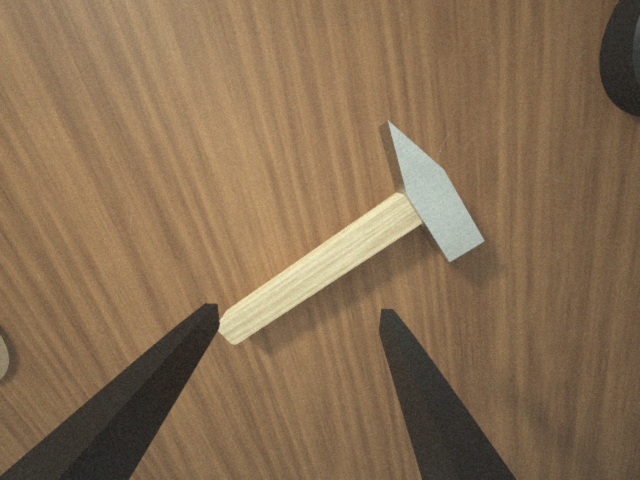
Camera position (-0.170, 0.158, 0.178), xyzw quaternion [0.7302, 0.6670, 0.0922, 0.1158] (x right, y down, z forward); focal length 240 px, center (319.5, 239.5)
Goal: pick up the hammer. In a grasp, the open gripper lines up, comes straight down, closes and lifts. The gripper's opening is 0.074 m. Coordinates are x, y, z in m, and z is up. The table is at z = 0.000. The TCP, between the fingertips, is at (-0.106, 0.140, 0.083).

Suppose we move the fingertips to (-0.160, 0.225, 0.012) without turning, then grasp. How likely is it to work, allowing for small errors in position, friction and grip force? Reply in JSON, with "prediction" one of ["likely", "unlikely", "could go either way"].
{"prediction": "likely"}

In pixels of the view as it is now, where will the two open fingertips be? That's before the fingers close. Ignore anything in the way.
(372, 170) and (484, 173)

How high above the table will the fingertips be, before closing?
0.012 m

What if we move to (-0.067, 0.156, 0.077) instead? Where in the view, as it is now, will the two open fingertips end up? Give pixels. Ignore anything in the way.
(269, 369) and (410, 373)

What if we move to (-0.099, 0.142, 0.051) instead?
(247, 291) and (371, 295)

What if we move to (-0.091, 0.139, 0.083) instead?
(223, 340) and (379, 345)

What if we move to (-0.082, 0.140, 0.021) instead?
(261, 292) and (362, 295)
